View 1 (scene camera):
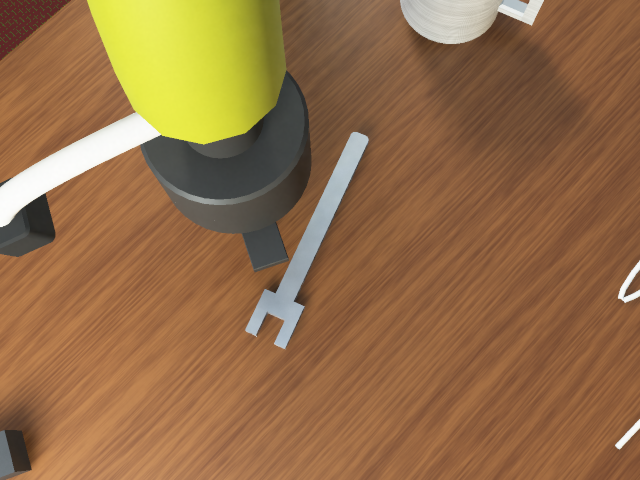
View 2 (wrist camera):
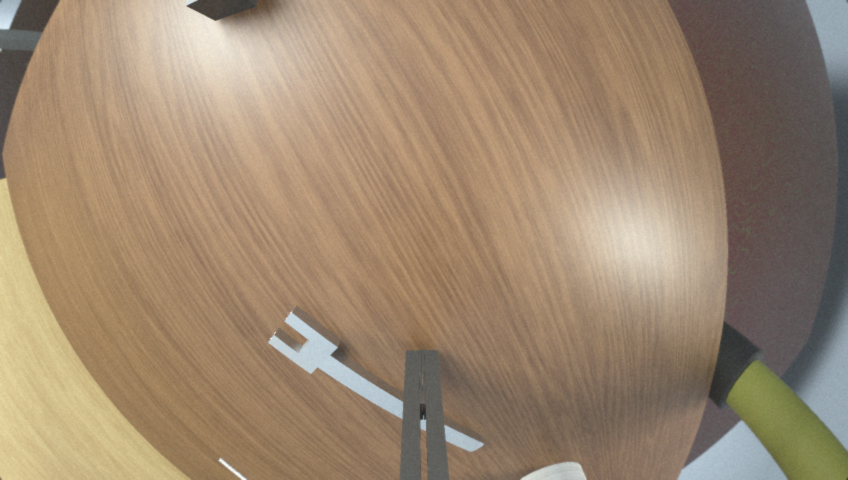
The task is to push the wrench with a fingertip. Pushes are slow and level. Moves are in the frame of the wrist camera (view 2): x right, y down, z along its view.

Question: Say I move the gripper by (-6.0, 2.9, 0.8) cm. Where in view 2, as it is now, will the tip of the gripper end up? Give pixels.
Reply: (327, 389)

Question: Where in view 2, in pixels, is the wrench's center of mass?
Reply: (382, 394)

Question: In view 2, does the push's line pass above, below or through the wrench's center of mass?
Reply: Above it

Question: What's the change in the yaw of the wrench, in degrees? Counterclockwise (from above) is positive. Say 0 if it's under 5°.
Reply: 23

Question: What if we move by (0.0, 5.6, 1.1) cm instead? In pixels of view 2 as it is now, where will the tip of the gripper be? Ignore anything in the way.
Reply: (422, 426)

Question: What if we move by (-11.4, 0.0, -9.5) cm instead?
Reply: (135, 406)
